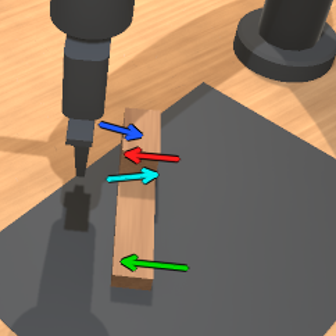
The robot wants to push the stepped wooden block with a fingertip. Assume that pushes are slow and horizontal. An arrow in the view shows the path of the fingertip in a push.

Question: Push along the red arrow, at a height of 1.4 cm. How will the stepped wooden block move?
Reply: It slides, and turns counterclockwise by about 20° (seen from above).
